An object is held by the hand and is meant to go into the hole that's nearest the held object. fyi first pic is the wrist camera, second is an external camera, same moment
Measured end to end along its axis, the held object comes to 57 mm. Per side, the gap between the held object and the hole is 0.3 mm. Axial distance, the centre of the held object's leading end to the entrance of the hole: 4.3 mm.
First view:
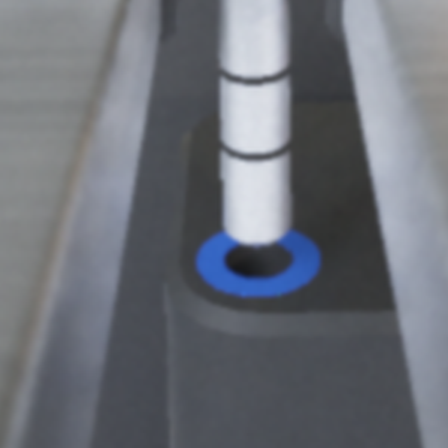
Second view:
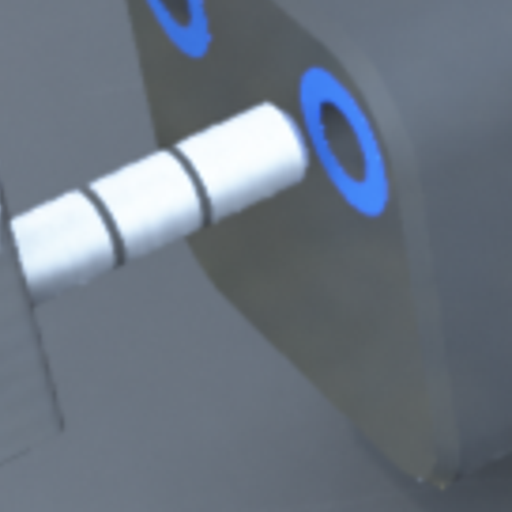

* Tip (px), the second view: (291, 138)
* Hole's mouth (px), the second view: (343, 142)
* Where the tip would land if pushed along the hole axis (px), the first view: (258, 273)
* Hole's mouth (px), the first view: (258, 259)
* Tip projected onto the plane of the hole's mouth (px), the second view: (339, 116)
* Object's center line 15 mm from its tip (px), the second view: (121, 217)
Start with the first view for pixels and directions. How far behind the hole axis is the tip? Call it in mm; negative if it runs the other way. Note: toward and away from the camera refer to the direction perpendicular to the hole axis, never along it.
-2.5
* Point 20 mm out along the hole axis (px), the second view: (119, 247)
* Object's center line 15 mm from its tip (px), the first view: (254, 86)
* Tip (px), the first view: (257, 232)
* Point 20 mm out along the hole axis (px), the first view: (256, 68)
